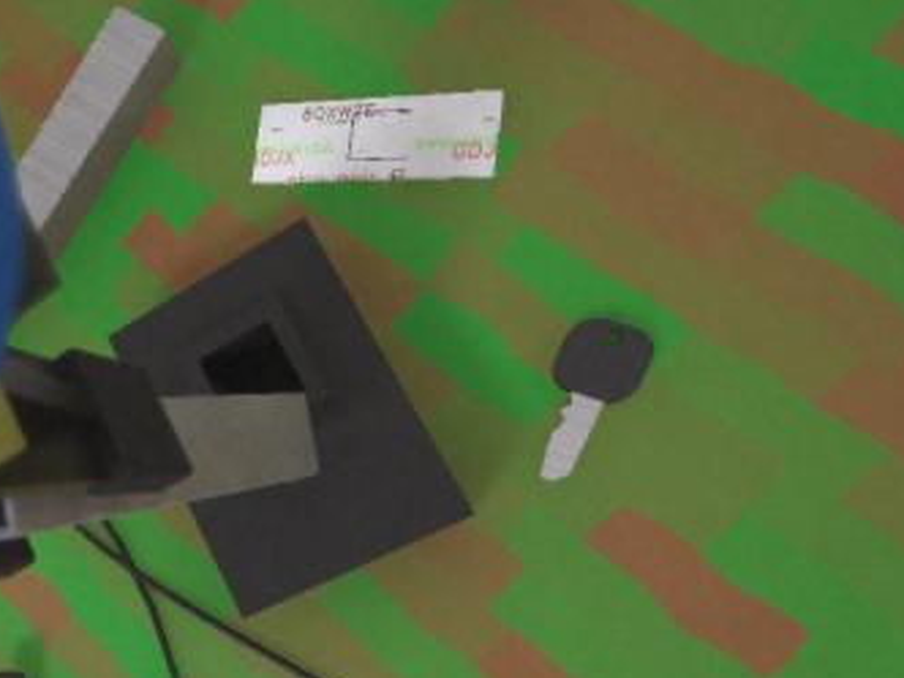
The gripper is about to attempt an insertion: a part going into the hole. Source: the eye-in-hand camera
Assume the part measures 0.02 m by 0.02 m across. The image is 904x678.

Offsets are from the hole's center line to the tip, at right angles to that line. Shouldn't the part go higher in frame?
Yes
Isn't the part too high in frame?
No
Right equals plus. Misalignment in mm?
9 mm
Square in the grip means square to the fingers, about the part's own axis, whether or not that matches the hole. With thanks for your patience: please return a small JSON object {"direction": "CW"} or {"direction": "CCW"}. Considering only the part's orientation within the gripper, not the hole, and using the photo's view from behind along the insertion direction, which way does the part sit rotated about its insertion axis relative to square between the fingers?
{"direction": "CW"}
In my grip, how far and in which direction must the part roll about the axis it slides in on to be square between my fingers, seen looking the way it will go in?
18° counterclockwise
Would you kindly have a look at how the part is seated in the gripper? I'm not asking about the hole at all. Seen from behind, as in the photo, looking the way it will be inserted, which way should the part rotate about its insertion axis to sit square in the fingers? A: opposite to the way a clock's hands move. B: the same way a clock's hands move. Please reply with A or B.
A
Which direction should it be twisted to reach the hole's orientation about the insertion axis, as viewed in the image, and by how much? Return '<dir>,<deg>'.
counterclockwise,18
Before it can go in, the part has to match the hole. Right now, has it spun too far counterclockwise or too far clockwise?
clockwise
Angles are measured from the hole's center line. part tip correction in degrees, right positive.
-18
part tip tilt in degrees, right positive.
18
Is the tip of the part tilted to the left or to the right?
The tip is tilted to the right.
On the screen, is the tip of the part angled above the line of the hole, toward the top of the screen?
Yes
